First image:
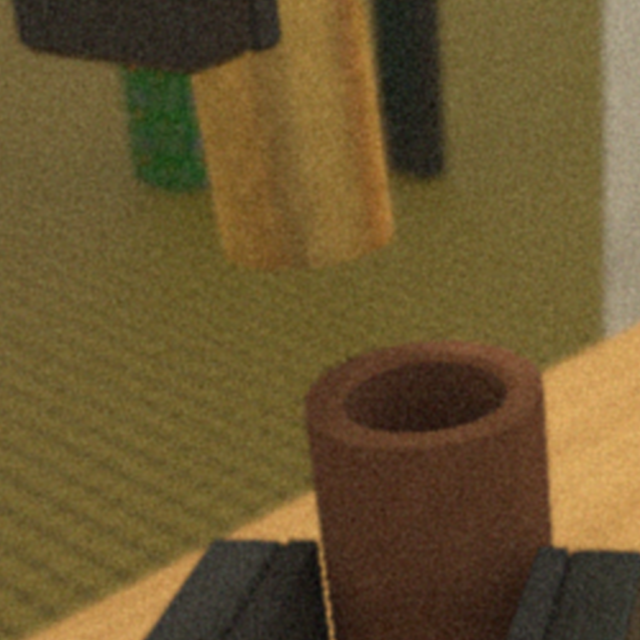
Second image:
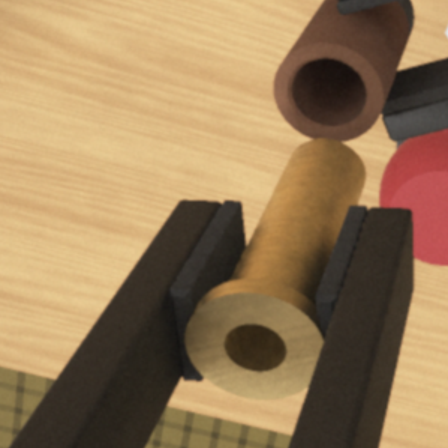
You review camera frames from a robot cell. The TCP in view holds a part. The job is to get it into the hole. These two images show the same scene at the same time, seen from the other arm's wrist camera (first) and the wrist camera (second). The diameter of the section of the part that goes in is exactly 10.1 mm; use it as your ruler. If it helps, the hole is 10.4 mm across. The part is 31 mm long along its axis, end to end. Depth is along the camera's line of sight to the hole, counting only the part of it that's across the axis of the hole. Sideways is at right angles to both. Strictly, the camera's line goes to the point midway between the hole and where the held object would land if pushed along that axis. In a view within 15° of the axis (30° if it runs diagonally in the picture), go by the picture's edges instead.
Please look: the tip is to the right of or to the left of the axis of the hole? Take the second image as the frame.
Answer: Right
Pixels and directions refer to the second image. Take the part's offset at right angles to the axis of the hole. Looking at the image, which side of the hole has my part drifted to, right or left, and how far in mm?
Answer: Right, 4.3 mm
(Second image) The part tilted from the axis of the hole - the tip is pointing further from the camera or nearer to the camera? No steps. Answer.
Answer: Nearer
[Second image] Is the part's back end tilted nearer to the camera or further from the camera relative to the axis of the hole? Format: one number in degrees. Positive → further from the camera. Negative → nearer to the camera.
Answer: +2
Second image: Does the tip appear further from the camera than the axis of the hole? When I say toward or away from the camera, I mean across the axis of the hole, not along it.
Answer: Yes
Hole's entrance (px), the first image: (425, 391)
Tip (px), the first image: (309, 239)
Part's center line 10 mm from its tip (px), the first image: (284, 81)
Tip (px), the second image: (327, 172)
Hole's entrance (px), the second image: (328, 94)
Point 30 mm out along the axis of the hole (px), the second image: (264, 217)
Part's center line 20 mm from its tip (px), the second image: (285, 273)
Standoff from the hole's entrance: 10.3 mm
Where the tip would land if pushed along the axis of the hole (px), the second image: (343, 134)
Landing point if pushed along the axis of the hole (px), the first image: (328, 387)
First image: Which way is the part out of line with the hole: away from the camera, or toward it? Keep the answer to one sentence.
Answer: It is out of line away from the camera.
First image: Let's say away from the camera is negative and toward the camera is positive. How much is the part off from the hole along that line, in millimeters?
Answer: -2.2 mm
